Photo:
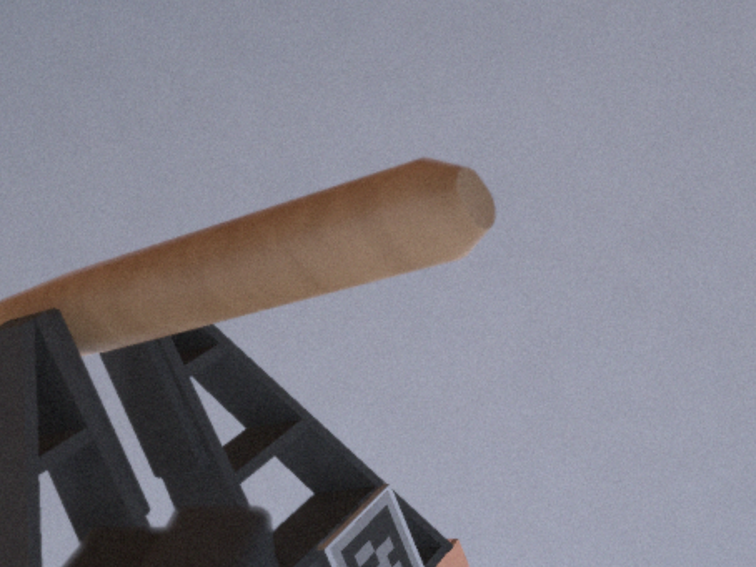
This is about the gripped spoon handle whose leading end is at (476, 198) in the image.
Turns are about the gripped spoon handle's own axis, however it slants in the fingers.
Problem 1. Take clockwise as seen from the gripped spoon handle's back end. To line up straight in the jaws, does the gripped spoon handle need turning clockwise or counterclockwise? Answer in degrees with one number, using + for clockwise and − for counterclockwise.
-24
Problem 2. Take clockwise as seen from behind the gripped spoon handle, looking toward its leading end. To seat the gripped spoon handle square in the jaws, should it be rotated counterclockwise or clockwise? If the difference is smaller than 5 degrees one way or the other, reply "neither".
Counterclockwise
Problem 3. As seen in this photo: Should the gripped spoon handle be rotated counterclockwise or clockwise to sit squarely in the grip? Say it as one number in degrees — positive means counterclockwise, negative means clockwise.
-24
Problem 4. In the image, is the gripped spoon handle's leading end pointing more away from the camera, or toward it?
Toward
